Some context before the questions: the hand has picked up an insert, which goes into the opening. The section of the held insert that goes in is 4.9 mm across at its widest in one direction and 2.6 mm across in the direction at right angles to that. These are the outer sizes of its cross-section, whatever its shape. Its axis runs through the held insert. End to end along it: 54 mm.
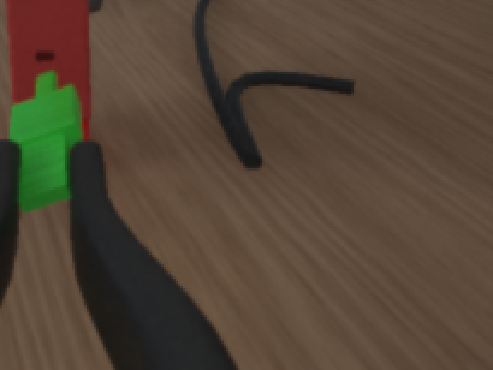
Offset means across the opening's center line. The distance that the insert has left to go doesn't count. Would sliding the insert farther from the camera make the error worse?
Yes
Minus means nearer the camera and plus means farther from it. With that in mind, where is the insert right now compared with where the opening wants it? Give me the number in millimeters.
+1.3 mm
